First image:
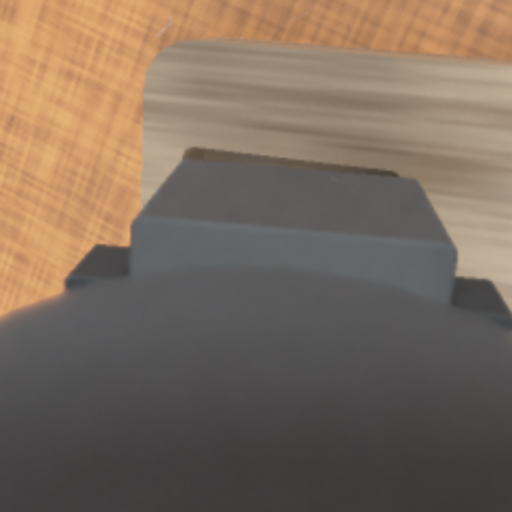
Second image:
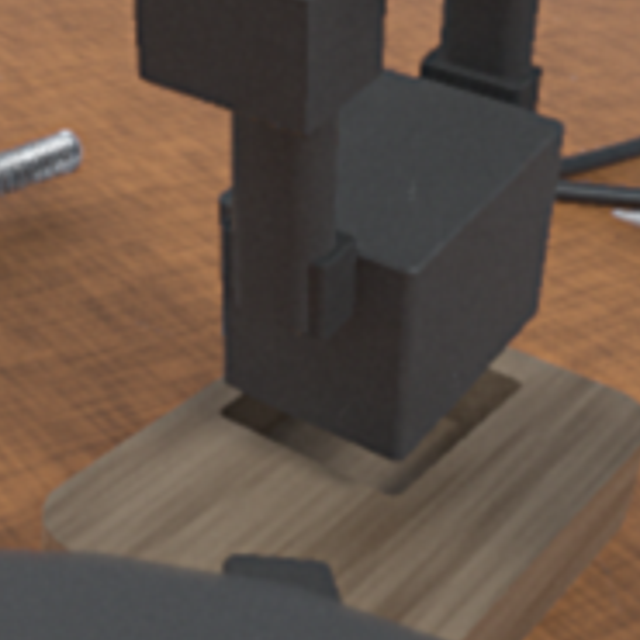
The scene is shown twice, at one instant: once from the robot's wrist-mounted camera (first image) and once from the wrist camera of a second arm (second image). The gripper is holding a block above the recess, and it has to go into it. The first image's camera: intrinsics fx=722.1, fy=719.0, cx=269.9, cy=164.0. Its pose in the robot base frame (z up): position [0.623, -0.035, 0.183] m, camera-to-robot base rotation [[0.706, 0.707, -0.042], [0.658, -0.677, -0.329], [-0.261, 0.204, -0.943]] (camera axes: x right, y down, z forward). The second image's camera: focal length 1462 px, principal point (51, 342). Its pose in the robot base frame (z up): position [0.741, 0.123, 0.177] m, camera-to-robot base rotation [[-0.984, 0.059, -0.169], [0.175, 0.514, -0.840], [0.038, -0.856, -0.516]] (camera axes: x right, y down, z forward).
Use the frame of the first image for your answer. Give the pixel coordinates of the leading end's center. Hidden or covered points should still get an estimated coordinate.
(291, 251)
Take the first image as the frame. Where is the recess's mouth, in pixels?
(283, 237)
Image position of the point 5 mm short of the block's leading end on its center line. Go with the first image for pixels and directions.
(291, 259)
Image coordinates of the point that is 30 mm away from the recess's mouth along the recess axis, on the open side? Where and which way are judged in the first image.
(246, 282)
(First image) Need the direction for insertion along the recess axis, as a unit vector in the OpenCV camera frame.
[0.26, -0.20, 0.94]
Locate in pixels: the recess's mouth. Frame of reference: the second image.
(374, 397)
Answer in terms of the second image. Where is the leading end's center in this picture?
(382, 347)
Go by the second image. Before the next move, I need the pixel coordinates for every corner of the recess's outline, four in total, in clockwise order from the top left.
(214, 413), (356, 314), (526, 382), (395, 499)
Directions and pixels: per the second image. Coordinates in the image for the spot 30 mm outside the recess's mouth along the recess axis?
(398, 262)
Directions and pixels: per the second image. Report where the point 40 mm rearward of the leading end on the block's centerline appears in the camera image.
(393, 168)
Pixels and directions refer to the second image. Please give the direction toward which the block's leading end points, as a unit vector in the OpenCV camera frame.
[0.10, 0.76, 0.64]
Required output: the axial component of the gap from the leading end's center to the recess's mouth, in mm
15.1 mm
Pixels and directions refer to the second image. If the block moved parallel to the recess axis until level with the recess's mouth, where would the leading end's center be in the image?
(370, 414)
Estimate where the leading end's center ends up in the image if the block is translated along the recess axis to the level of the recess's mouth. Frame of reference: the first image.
(306, 231)
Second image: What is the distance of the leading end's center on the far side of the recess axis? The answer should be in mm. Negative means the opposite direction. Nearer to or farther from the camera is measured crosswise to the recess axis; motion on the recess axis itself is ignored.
-6.1
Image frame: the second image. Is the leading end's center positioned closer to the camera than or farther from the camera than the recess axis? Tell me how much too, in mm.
Closer, 6.1 mm
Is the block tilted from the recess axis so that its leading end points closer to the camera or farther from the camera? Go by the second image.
Farther
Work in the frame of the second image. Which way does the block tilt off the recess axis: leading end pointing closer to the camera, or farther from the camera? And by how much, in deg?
Farther, 11 degrees
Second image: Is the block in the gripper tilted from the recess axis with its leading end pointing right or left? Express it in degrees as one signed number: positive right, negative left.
5
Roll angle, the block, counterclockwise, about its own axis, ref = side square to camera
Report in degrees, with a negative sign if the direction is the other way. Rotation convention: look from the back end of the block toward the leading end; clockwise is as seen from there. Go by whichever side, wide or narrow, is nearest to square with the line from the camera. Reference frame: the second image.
-29
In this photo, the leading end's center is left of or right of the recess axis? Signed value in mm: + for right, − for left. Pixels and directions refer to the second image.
-0.1
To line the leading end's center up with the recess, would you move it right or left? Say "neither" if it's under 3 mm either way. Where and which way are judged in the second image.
neither
